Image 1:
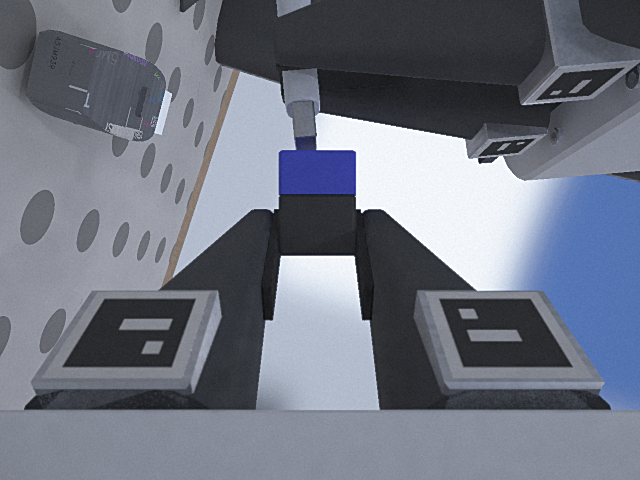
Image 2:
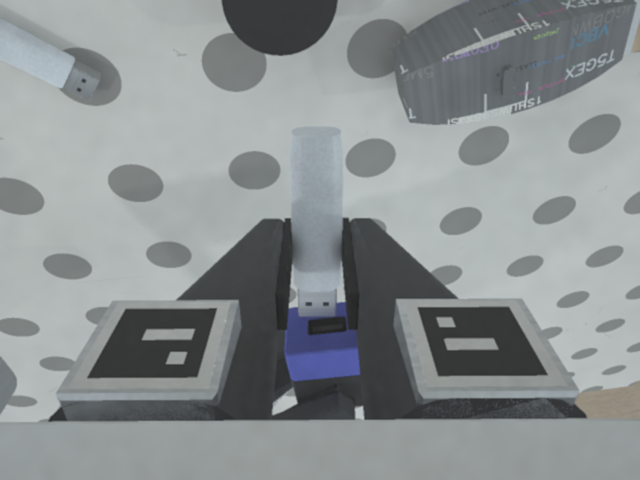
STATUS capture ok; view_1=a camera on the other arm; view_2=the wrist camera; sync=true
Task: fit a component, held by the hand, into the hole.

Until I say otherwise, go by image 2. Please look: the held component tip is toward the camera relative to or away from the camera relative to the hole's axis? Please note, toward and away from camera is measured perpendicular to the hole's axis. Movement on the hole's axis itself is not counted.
Away
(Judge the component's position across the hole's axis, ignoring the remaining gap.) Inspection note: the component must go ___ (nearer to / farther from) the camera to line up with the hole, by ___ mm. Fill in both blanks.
Nearer to, 3.0 mm
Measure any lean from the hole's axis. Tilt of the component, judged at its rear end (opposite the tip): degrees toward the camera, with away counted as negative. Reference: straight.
-4°
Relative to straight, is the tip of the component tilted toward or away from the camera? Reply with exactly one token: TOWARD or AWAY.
TOWARD
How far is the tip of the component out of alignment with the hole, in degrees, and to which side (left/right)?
8 degrees, left
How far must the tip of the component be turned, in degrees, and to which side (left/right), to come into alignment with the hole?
8 degrees, right
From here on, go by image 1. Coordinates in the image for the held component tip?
(306, 144)
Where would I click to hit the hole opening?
(317, 158)
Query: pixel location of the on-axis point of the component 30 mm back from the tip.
(296, 32)
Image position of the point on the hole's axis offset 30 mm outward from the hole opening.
(317, 39)
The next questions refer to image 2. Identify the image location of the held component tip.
(317, 310)
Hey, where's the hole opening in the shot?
(327, 325)
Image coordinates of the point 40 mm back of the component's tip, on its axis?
(316, 169)
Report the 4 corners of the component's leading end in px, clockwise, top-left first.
(298, 304), (335, 304), (336, 317), (298, 317)
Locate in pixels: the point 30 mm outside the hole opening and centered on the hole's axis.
(310, 233)
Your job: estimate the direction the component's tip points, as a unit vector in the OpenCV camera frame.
[0.00, 0.87, 0.49]
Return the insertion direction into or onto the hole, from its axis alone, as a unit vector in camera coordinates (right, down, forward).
[0.13, 0.81, 0.57]
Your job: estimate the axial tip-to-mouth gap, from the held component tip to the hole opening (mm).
3.1 mm
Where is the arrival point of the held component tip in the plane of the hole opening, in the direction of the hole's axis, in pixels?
(318, 318)
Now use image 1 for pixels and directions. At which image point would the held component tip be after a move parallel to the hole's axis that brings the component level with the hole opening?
(306, 157)
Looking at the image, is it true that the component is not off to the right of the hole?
Yes
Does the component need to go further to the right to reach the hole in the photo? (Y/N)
Y
